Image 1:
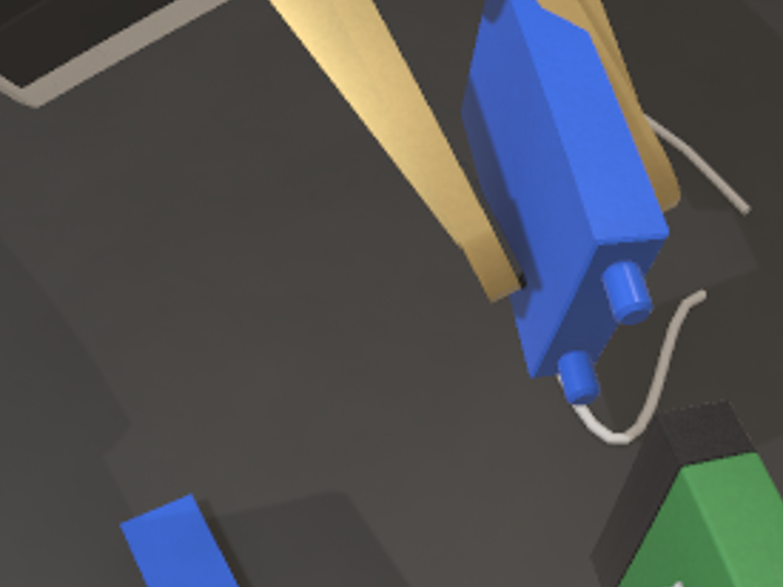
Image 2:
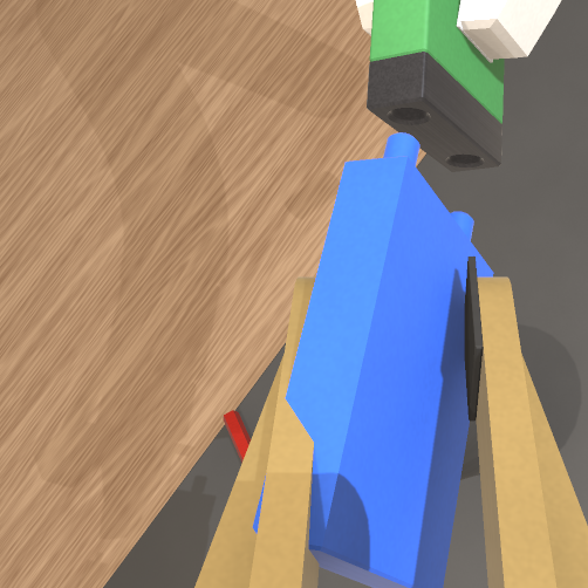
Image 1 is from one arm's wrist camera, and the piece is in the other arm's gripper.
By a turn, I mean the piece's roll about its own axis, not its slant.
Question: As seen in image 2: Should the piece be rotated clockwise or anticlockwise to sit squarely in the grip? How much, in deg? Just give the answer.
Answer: clockwise, 24.9°

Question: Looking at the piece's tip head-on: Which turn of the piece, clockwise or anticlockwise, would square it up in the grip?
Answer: anticlockwise
